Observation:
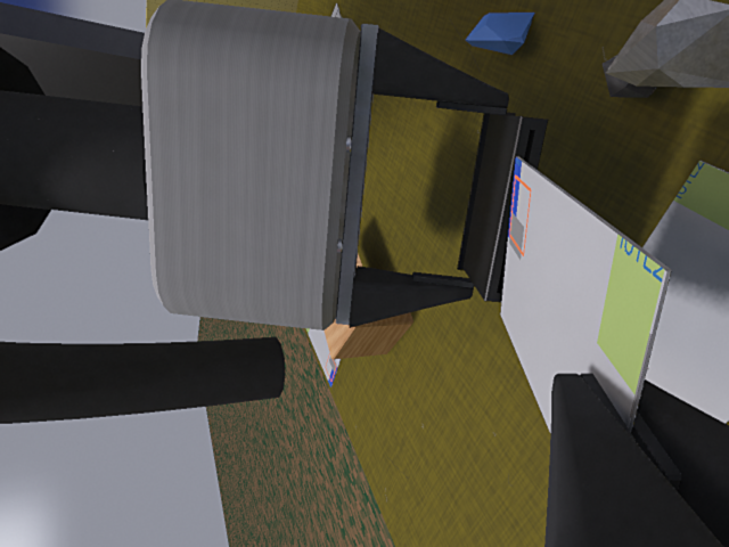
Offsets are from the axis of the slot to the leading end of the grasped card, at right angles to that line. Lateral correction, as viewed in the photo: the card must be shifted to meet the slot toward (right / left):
Right
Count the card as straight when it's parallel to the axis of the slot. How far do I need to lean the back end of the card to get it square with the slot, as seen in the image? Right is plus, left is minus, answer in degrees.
5°
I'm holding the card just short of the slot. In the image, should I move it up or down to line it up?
up
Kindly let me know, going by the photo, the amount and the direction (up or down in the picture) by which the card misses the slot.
Down, 7 mm
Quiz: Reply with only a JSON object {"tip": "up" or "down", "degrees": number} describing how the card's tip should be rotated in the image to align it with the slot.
{"tip": "down", "degrees": 4}
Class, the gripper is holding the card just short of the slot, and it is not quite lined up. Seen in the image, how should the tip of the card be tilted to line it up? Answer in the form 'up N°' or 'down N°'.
down 4°
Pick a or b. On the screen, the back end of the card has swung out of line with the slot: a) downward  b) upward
a
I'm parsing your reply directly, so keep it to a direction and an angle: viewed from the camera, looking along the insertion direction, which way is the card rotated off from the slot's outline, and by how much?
counterclockwise 7°
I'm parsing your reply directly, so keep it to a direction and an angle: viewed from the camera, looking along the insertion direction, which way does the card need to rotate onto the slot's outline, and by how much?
clockwise 7°
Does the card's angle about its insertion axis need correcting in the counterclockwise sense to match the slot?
No.
